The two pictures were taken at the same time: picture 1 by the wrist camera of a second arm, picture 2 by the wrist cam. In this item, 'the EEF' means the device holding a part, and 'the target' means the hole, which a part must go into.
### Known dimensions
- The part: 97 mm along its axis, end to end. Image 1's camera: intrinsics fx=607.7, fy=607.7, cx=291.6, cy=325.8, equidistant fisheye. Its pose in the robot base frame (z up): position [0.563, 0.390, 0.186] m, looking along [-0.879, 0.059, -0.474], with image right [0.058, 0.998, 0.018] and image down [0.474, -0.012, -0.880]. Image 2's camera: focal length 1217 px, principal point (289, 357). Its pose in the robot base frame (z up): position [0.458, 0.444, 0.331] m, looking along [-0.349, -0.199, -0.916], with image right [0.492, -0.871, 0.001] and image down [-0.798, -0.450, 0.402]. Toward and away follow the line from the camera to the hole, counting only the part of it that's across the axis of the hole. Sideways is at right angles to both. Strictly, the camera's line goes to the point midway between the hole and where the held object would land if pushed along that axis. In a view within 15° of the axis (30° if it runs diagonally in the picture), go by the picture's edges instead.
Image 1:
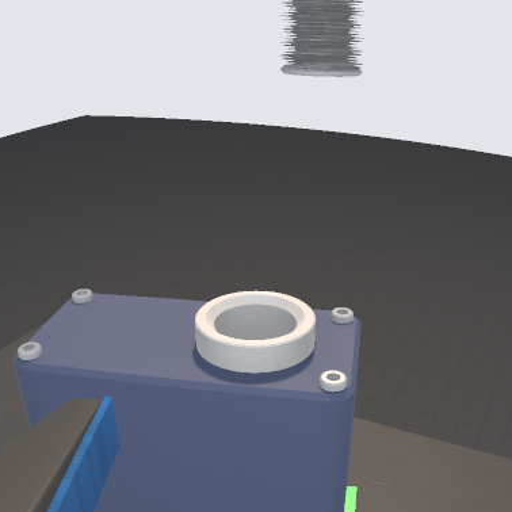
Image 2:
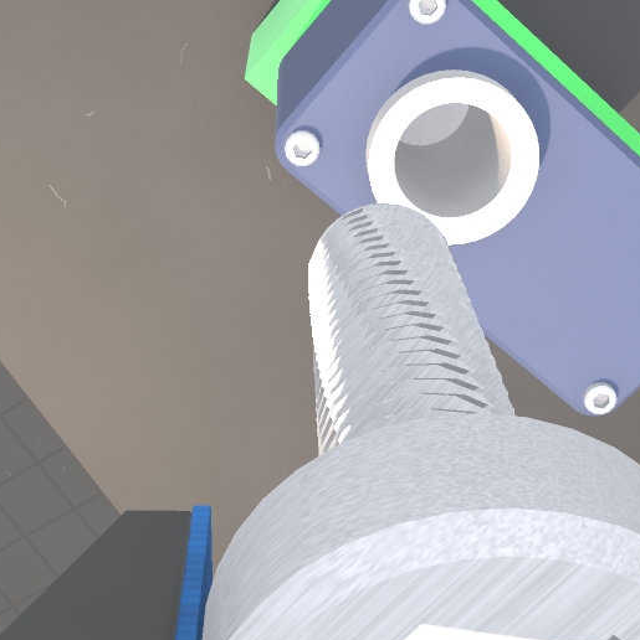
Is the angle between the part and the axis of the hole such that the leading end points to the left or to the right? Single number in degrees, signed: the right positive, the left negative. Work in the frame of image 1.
0
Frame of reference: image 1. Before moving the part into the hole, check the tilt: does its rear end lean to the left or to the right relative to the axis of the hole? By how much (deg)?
0°
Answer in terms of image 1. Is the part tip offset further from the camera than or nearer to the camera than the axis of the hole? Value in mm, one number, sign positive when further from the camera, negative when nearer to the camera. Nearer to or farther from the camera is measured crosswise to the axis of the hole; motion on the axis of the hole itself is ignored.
8.6
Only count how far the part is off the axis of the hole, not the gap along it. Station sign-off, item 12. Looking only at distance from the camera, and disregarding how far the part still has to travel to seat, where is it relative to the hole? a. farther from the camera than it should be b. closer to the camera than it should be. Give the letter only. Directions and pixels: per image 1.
a
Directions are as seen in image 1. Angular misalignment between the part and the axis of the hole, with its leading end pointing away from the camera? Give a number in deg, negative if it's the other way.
0
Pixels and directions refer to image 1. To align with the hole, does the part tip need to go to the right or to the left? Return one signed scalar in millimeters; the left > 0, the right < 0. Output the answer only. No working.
15.4
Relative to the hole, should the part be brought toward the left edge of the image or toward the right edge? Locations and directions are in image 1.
It should be brought toward the left edge.
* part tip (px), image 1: (321, 73)
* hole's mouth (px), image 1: (255, 315)
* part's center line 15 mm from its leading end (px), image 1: (323, 11)
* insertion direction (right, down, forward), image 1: [-0.02, 0.88, 0.47]
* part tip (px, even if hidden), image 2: (380, 270)
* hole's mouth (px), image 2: (454, 164)
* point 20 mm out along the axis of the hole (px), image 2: (469, 194)
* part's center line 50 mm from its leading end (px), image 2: (417, 440)
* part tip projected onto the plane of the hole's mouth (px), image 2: (357, 158)
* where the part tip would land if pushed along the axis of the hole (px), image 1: (313, 301)
